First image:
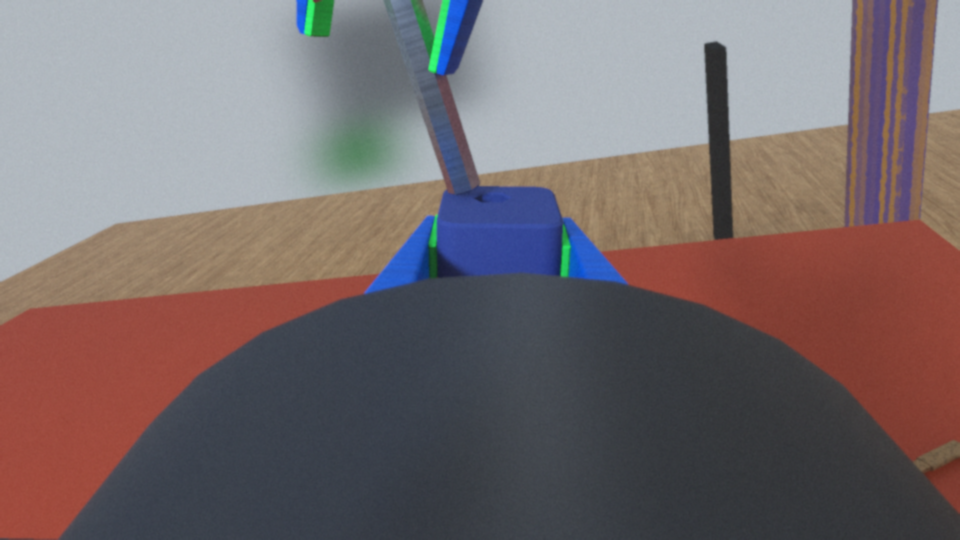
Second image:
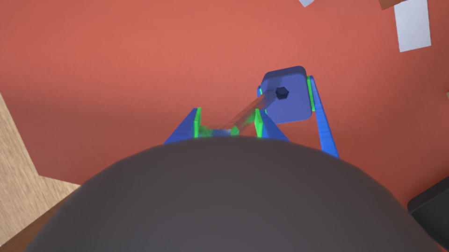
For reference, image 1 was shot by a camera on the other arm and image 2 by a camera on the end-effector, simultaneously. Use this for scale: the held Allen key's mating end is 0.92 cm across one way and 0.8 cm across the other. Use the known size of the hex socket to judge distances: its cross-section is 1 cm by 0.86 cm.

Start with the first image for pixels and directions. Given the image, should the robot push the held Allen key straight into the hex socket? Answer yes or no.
No. Swing the held Allen key's back end 18° to the right, pivoting on its tip. Move the held Allen key 7.2 mm to the right and 0.8 mm nearer to the camera. Then slide it straight in.
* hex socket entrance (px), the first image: (491, 197)
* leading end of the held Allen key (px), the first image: (465, 189)
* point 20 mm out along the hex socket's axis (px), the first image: (492, 122)
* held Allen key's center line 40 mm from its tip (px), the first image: (415, 40)
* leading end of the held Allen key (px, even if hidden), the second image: (271, 95)
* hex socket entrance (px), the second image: (281, 93)
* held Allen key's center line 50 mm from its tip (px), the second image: (236, 126)
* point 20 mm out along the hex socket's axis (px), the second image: (279, 103)
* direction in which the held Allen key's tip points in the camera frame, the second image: [0.51, -0.42, 0.75]
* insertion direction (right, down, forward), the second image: [0.23, -0.40, 0.88]
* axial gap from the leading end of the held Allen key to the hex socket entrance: 1.8 mm
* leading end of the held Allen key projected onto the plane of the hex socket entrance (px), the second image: (271, 94)
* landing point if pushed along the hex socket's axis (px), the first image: (465, 196)

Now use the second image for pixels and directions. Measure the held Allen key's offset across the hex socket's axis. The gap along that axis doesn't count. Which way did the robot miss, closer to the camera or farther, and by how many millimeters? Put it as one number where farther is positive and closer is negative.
+2.2 mm

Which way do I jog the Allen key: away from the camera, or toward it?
toward
